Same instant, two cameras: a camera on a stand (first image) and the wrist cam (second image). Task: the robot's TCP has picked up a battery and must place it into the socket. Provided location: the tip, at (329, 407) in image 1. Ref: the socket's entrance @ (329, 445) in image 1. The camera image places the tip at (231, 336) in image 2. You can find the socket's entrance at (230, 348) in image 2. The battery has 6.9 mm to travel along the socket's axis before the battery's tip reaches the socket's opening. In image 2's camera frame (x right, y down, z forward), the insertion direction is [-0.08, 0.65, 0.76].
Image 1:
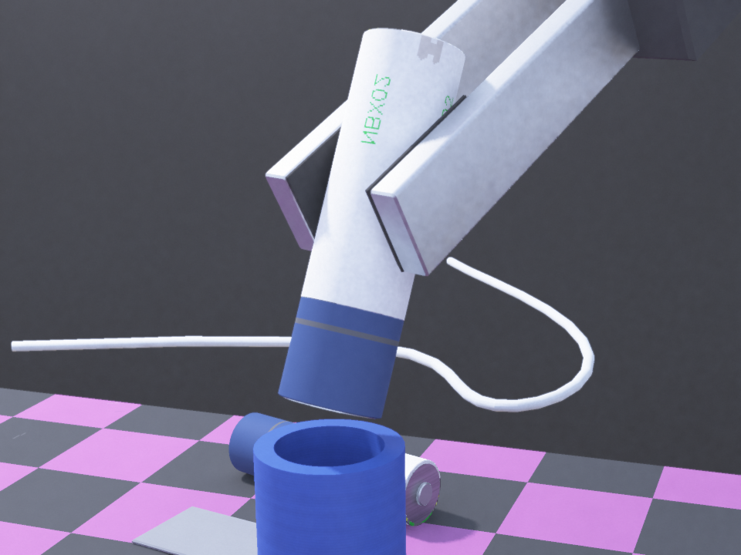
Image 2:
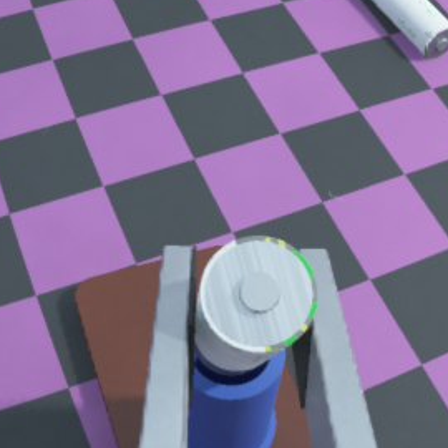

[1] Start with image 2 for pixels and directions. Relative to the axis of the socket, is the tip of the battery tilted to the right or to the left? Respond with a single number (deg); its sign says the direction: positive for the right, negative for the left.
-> -3.2

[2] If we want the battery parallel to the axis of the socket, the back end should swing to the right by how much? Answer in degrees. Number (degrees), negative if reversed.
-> -3.2

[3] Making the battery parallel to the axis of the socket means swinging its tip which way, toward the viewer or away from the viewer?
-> toward

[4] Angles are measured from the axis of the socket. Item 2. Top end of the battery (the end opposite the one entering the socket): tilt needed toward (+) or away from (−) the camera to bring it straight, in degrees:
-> -21.5°
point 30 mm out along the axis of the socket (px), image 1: (325, 277)
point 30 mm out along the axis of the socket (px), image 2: (237, 283)
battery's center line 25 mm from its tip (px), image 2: (239, 323)
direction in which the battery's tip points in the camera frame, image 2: [-0.11, 0.32, 0.94]
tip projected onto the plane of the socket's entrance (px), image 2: (230, 349)
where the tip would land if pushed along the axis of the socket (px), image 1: (330, 445)

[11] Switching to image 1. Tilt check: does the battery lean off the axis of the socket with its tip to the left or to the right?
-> left

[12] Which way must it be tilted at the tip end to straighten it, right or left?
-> right
